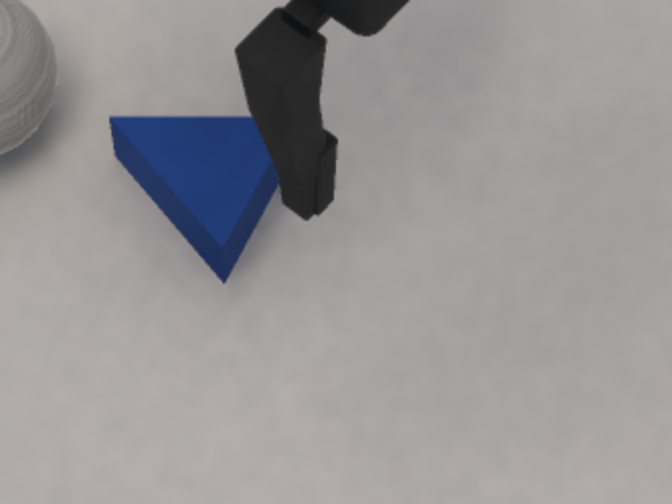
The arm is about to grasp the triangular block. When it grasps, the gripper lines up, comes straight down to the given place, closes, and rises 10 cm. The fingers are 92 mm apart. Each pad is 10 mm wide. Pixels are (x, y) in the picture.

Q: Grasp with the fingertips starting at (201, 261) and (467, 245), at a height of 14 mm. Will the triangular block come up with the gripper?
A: No.
